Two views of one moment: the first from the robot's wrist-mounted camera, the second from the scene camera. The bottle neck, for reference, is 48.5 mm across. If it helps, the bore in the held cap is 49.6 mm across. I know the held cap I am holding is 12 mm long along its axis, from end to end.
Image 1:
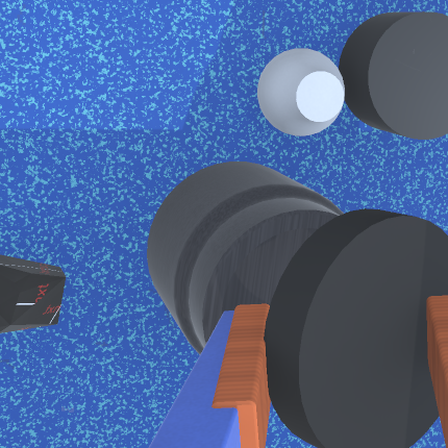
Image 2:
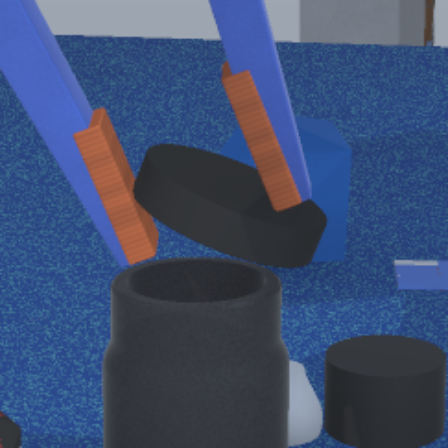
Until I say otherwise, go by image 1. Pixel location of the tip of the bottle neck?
(301, 308)
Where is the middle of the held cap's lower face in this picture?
(356, 326)
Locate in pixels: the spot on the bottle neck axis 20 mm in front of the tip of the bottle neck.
(330, 335)
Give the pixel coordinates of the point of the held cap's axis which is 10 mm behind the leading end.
(387, 337)
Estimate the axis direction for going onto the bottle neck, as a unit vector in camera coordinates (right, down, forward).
[-0.38, -0.12, 0.92]
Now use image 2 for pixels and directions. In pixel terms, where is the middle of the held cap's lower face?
(222, 223)
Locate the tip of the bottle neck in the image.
(196, 280)
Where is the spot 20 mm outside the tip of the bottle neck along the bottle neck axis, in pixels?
(196, 212)
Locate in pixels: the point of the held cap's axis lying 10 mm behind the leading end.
(235, 191)
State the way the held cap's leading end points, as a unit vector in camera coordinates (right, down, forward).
[-0.38, 0.91, 0.16]
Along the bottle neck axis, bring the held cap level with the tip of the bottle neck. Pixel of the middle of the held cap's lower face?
(222, 281)
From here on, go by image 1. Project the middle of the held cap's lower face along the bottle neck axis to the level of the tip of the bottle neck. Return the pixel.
(329, 304)
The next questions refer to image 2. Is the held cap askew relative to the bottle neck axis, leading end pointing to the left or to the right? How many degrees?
Left, 21°
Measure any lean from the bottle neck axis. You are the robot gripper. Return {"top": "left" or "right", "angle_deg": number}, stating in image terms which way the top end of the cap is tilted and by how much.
{"top": "right", "angle_deg": 21}
